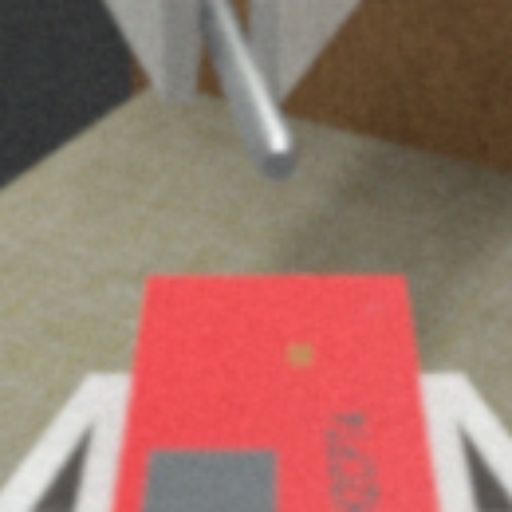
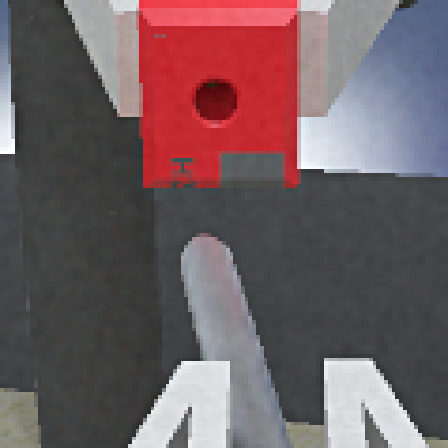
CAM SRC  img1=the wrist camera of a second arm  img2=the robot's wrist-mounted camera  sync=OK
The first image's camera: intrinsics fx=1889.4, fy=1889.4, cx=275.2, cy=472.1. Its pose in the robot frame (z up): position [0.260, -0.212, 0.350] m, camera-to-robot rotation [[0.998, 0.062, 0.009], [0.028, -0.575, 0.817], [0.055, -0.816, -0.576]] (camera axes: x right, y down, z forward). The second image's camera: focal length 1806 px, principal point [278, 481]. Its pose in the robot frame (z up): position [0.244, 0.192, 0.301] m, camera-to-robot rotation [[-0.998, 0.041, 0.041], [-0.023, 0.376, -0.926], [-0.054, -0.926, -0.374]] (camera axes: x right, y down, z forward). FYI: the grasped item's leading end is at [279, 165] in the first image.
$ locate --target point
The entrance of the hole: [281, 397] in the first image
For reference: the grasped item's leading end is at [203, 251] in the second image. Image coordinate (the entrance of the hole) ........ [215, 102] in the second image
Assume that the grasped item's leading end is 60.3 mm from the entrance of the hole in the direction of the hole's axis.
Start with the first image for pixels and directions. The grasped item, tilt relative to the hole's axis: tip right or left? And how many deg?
8° right
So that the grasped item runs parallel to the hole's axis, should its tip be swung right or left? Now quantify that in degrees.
8° left
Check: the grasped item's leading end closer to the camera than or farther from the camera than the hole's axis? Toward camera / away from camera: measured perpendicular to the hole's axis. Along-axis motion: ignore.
closer
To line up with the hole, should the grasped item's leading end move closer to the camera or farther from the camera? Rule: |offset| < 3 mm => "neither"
neither
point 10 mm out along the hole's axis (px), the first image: [281, 351]
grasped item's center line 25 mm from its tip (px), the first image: [253, 104]
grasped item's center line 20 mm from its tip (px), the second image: [223, 324]
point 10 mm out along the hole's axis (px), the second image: [213, 124]
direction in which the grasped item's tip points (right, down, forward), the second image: [-0.14, -0.48, 0.86]
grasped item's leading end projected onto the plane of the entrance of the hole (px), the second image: [216, 92]
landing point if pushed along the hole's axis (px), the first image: [280, 381]
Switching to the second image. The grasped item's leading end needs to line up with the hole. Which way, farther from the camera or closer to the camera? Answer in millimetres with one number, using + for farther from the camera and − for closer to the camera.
1.5
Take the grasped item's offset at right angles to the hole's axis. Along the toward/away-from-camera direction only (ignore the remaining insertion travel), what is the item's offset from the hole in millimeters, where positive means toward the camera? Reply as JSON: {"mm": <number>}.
{"mm": 1.5}
